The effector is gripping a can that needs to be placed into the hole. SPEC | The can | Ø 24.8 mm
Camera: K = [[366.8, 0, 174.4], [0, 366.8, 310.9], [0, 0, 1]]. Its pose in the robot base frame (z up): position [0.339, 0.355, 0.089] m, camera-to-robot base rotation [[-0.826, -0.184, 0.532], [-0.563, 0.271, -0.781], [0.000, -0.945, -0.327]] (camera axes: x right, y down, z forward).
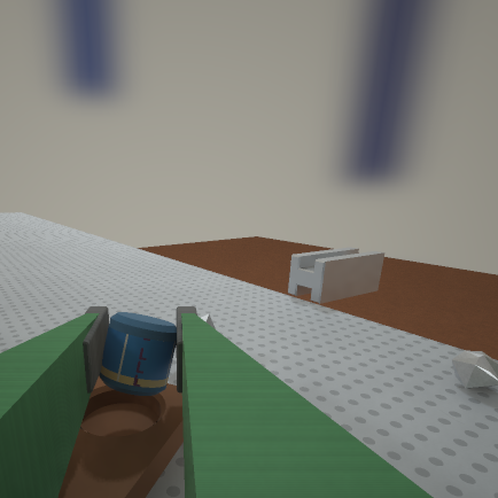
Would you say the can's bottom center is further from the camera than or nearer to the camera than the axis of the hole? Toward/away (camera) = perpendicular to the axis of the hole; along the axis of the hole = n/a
Nearer
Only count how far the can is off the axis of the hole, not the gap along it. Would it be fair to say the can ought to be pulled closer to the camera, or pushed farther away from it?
pushed
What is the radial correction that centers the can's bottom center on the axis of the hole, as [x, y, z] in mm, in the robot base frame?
[4.5, 2.2, 0.0]
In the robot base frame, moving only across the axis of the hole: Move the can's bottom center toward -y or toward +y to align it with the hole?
+y
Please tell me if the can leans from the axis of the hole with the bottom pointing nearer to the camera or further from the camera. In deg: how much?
12° nearer
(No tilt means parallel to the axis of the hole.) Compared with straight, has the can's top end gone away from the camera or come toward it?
Away
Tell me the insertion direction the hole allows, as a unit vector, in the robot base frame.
[0.00, 0.00, -1.00]
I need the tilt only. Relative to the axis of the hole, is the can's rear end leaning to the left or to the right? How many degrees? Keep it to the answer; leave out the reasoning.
15° right
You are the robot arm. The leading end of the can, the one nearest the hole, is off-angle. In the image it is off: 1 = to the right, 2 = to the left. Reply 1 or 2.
2
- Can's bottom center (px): x=131, y=385
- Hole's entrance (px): x=119, y=406
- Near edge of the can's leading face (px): x=134, y=395
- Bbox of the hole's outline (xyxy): [76, 385, 160, 433]
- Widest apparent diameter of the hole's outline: 84 px
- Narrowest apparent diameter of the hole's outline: 47 px
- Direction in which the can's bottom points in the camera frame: [-0.22, 0.97, 0.08]
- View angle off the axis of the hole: 57°
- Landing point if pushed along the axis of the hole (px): x=132, y=407
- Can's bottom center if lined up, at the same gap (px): x=118, y=384
